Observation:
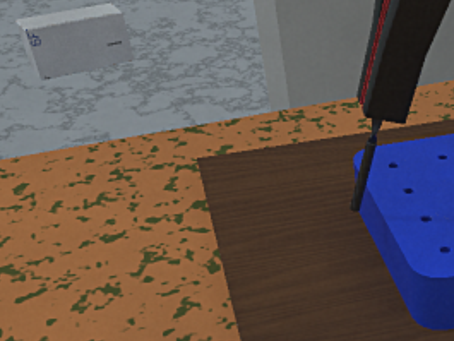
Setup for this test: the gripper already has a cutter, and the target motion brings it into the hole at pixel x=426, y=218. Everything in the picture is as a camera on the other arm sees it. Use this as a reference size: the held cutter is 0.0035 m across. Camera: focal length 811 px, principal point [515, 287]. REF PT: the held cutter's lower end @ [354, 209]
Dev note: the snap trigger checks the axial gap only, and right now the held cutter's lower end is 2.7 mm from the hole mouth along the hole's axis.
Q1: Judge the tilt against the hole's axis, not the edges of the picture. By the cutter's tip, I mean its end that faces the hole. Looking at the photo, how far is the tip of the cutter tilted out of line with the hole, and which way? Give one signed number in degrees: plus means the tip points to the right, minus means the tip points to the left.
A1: -17°
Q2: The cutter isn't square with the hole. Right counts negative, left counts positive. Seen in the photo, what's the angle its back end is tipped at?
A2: -17°
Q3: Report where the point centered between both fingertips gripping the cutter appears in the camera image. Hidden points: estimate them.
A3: [380, 109]
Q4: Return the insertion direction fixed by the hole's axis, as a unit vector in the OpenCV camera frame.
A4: [-0.04, 0.79, 0.61]
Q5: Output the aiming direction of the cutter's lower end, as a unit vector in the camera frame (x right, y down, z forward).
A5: [-0.32, 0.80, 0.50]
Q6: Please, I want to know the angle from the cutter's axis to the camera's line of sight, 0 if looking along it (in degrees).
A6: 62 degrees
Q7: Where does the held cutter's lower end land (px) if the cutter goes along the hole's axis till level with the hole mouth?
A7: [355, 216]
